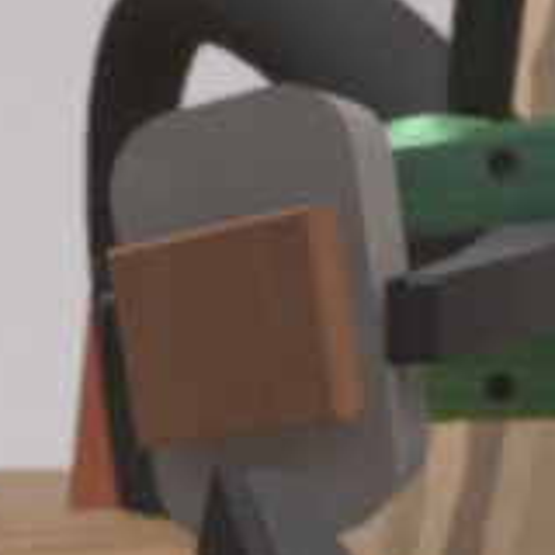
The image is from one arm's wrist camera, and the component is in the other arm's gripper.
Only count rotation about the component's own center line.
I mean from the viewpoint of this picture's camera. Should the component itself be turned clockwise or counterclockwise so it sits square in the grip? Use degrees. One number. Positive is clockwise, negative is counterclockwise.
7.3
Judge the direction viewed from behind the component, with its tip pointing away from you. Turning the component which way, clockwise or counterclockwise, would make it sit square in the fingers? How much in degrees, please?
counterclockwise, 7.3°
